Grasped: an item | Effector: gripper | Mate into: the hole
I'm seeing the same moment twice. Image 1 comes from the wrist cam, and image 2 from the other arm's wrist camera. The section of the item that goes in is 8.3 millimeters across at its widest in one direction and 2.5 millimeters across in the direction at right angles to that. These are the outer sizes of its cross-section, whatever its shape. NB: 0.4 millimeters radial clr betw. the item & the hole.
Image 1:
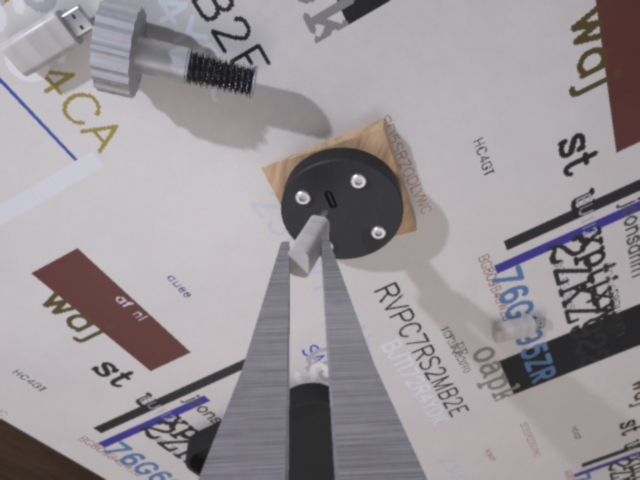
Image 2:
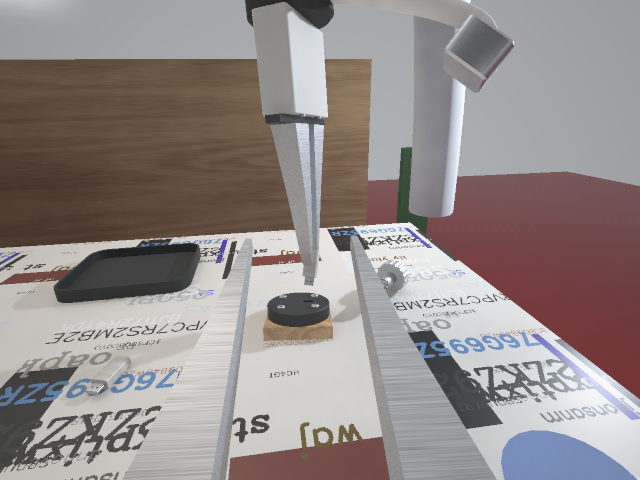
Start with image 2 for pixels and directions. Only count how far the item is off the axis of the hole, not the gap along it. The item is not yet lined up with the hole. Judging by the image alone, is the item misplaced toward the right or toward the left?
Toward the right
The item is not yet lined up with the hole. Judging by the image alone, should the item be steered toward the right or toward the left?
Toward the left
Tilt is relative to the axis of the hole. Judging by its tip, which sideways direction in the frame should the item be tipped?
Right
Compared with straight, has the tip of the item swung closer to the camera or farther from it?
closer
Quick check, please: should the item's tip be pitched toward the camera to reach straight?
No
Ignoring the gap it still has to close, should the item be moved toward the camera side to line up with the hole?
Yes
